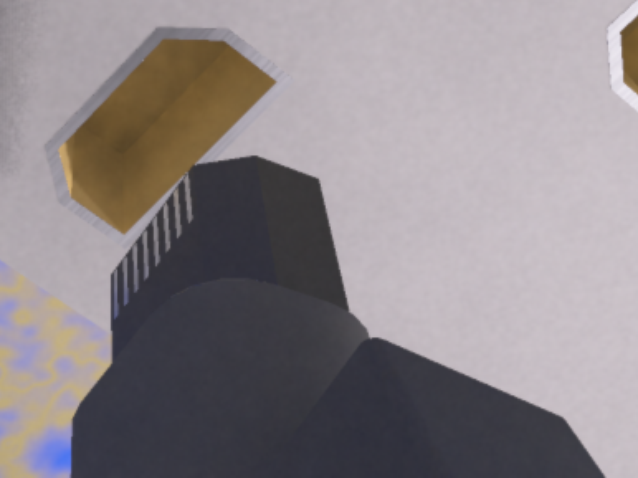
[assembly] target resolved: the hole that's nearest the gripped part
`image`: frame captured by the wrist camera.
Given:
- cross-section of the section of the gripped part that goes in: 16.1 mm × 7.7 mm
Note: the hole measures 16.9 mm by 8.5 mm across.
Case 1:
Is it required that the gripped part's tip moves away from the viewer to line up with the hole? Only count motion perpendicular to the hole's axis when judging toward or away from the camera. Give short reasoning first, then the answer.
Tip at (202, 236), hole at (154, 127)
Gap along the axis ≈ 8.7 mm
Pushed straight in, it lands at (192, 158)
Its miss has a component of 33.9 px away from the viewer
Scale that way ≈ 11.92 px/mm
Offset = 33.9 / 11.92 = 2.8 mm
Answer: No

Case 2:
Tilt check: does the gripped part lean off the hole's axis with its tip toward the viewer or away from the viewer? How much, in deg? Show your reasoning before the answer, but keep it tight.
Tip at (202, 236)
10 mm back along its center line: (216, 378)
If it were straight, that would be at (216, 352)
The difference has a component of 28.8 px away from the viewer
At about 14.07 px/mm, that's 28.8 / 14.07 = 2.0 mm
Its tail end leans asin(2.0 / 10) = 12° that way, so its tip points toward the viewer
Answer: 12° toward

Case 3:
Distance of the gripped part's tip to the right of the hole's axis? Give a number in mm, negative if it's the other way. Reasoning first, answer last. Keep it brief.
Tip at (202, 236), hole at (154, 127)
Gap along the axis ≈ 8.7 mm
Pushed straight in, it lands at (192, 158)
Its miss has a component of 34.5 px to the right
Scale that way ≈ 13.79 px/mm
Offset = 34.5 / 13.79 = 2.5 mm
Answer: 2.5

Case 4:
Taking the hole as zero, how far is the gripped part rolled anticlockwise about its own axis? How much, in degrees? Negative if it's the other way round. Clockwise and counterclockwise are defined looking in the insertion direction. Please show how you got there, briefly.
Across its tip, its midline runs from (150, 218) to (253, 253)
Matched to the hole, that would run from (158, 210) to (245, 261)
So it's rolled about 13° anticlockwise
Answer: 13
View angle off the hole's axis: 33°
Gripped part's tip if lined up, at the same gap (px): (160, 203)
